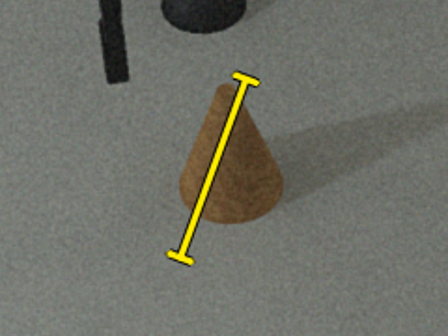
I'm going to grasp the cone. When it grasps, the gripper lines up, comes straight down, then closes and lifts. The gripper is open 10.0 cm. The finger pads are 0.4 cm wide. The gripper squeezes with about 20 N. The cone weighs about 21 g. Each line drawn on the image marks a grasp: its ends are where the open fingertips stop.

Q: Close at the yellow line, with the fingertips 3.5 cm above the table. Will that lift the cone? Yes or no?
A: Yes
